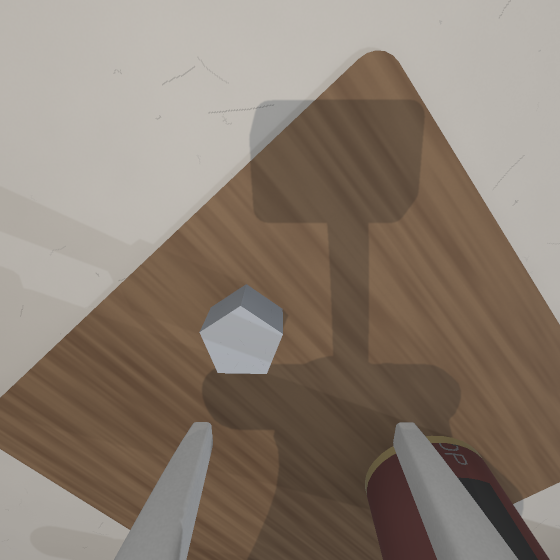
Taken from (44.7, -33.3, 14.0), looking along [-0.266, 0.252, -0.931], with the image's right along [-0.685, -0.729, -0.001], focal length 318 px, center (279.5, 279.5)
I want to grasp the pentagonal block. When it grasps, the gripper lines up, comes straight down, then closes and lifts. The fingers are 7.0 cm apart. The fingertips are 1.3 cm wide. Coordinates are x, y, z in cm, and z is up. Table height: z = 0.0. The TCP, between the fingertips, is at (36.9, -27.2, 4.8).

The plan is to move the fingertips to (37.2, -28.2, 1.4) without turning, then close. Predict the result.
A finger hits the pentagonal block on the way in.

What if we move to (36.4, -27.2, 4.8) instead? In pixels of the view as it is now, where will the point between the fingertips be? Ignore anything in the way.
(310, 439)

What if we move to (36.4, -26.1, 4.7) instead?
(291, 452)

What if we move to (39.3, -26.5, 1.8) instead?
(253, 358)
